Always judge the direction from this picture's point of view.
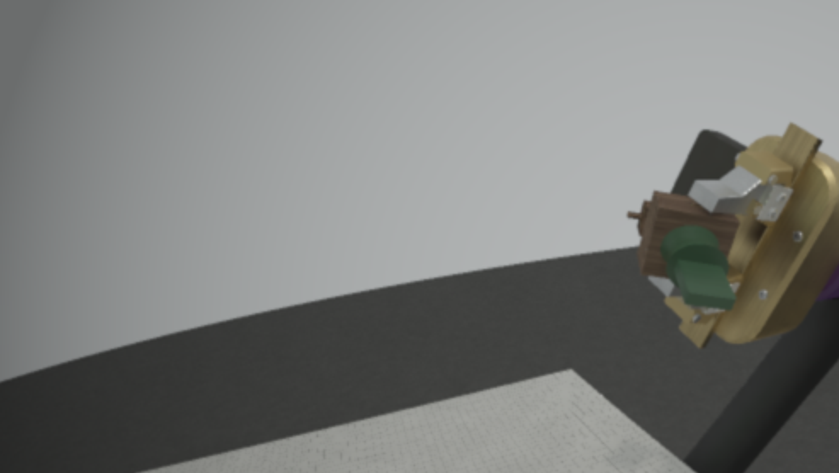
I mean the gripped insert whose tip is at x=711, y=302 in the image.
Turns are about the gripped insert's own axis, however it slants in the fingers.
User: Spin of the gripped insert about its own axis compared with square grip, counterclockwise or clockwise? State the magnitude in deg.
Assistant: counterclockwise, 10 deg
